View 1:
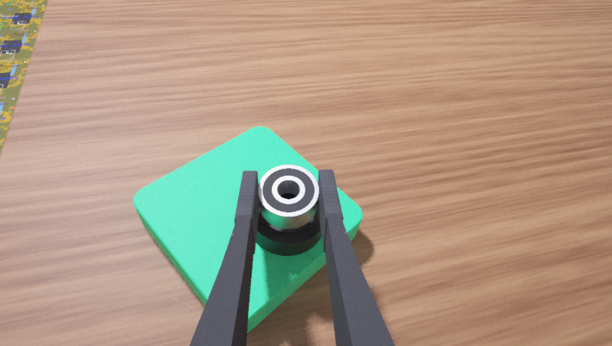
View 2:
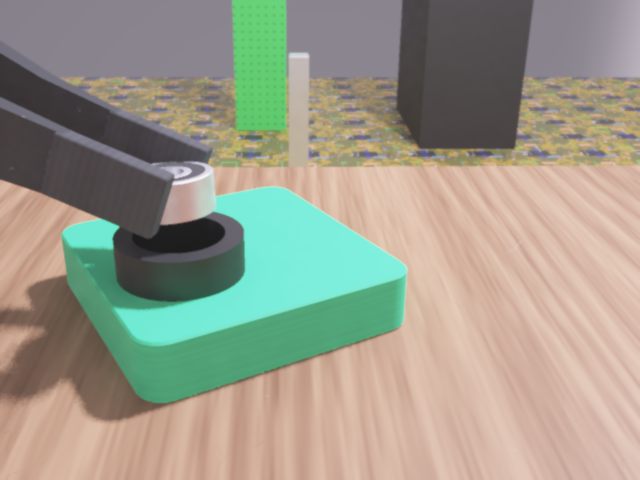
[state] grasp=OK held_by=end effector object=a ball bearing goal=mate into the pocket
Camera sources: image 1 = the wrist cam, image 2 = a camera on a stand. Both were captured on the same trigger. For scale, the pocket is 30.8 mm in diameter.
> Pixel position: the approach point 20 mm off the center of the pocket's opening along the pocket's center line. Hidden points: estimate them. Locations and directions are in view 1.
(291, 184)
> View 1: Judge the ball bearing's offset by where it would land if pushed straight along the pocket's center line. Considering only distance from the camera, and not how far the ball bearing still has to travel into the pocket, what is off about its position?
It is too close to the camera
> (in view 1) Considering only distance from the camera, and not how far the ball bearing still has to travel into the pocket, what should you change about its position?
Move it farther from the camera
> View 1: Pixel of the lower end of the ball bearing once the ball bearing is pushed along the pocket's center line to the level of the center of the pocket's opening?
(287, 211)
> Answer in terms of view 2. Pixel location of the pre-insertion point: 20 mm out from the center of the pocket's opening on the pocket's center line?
(175, 177)
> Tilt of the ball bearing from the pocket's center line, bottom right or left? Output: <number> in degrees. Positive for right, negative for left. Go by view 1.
+3
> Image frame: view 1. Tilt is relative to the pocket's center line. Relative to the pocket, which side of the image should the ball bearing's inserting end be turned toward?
Left
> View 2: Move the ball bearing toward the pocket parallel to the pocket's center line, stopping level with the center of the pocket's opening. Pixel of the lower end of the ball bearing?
(172, 232)
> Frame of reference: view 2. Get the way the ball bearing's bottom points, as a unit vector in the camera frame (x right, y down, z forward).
[0.05, 0.94, 0.33]
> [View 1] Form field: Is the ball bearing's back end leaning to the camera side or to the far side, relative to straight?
The back end leans 5° to the camera side.
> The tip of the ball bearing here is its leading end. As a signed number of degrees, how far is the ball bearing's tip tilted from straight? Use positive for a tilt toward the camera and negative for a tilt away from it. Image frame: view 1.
-5°
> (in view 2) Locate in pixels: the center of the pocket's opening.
(179, 233)
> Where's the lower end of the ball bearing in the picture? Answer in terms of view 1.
(288, 202)
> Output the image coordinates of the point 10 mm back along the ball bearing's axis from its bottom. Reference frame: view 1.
(288, 192)
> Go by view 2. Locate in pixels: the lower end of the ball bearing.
(170, 209)
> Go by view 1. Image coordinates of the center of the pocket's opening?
(288, 207)
